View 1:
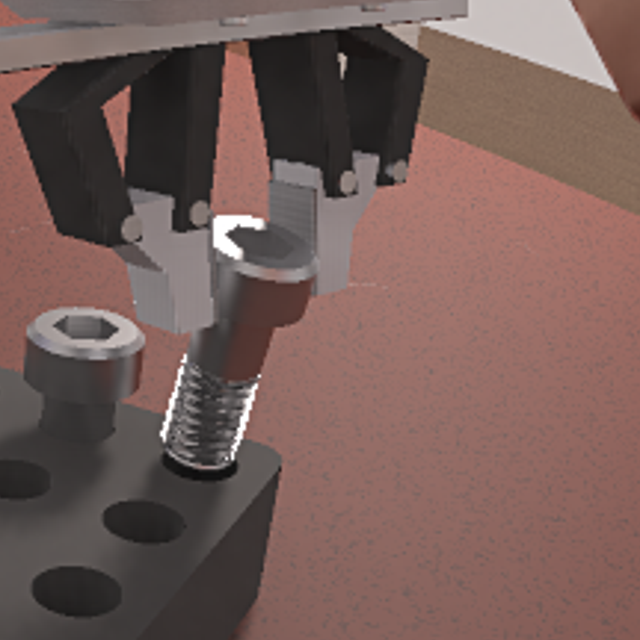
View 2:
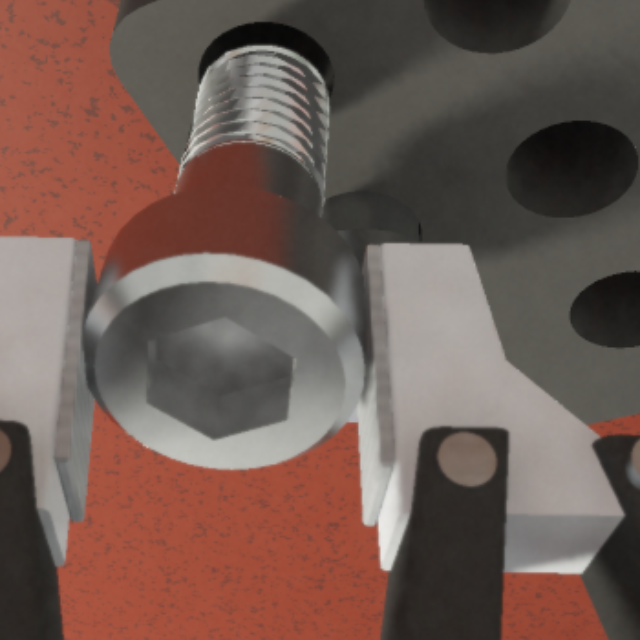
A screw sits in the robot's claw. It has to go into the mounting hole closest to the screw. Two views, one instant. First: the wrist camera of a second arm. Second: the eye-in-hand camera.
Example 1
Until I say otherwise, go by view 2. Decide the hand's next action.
Tilt the screw's back end 2 deg right and 9 deg to the far side, pivoting on its tip. Move the screw 1.5 mm to the near side. Then push it straight in.
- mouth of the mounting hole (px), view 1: (199, 462)
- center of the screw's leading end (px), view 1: (196, 450)
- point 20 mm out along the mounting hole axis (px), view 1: (212, 375)
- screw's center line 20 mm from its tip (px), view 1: (221, 369)
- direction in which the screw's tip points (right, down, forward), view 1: [-0.19, 0.81, 0.55]
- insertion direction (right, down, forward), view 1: [-0.07, 0.89, 0.46]
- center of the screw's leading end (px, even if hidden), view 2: (265, 101)
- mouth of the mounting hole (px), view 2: (265, 79)
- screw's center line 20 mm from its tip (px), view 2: (249, 193)
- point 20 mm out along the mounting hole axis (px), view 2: (256, 193)
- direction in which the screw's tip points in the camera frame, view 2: [0.09, -0.60, 0.79]
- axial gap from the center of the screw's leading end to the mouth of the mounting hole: 2.3 mm
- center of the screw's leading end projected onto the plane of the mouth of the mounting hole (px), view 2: (266, 89)
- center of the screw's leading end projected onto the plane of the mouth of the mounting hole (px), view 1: (195, 459)
